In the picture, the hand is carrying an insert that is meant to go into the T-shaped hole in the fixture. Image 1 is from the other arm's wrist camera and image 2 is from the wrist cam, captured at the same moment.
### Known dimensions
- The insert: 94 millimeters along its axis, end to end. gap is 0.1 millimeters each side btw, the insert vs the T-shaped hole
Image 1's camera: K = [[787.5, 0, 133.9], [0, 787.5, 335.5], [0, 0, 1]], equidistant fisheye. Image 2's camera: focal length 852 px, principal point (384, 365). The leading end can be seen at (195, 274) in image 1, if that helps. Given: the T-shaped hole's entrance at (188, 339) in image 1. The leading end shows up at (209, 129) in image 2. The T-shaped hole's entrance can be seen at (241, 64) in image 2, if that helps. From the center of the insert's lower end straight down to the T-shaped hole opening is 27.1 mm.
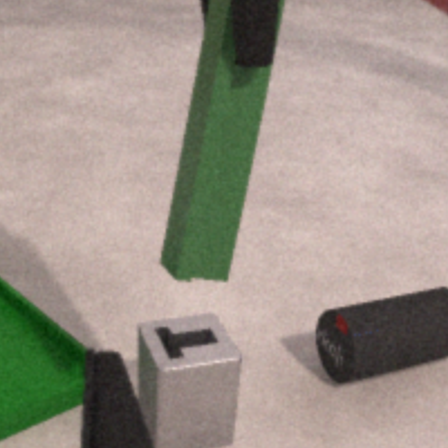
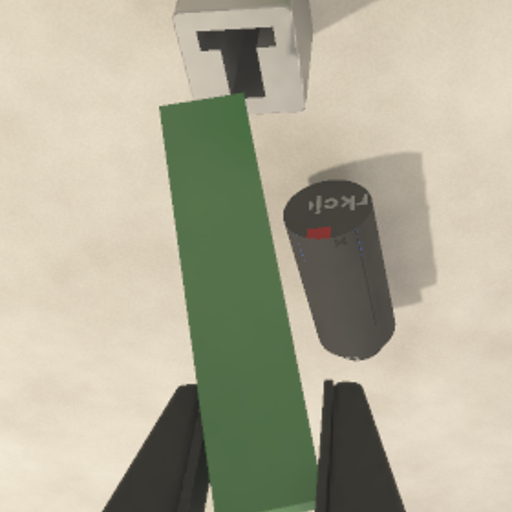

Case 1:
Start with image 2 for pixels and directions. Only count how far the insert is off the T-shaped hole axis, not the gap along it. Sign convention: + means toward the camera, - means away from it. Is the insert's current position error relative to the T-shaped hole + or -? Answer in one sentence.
The error is -.
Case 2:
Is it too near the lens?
No
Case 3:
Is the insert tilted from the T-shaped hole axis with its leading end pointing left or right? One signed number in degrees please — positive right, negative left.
-16
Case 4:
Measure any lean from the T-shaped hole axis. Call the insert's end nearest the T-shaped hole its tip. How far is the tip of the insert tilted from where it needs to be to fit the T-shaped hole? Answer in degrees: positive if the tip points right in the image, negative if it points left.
-16°
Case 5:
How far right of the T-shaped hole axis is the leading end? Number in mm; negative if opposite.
-4
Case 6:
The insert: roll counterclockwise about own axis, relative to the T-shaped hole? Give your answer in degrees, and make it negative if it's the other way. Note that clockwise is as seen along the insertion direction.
-2
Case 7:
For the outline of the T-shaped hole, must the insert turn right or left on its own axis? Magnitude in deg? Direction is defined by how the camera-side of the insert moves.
2 degrees left
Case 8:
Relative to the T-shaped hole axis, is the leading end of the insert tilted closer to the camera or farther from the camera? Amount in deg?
9 degrees closer
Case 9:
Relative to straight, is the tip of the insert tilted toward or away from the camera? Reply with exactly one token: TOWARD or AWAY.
TOWARD
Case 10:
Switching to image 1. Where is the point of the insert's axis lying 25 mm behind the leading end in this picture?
(211, 195)
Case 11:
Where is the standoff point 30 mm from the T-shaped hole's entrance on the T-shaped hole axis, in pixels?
(191, 259)
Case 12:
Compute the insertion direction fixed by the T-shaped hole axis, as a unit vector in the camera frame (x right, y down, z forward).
[0.00, 0.83, 0.56]
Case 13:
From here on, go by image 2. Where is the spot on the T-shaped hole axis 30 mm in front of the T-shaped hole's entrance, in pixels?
(227, 136)
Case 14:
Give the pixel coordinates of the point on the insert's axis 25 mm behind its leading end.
(223, 217)
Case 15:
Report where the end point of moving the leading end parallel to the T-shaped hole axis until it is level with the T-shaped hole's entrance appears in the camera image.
(223, 65)
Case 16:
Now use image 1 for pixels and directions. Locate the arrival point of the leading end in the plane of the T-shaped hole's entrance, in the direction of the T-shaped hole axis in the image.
(192, 347)
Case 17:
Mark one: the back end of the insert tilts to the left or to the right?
right
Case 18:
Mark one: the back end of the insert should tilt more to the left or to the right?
left
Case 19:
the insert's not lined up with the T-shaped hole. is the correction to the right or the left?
to the left
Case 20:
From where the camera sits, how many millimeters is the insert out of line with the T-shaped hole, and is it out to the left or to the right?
1 mm, to the right
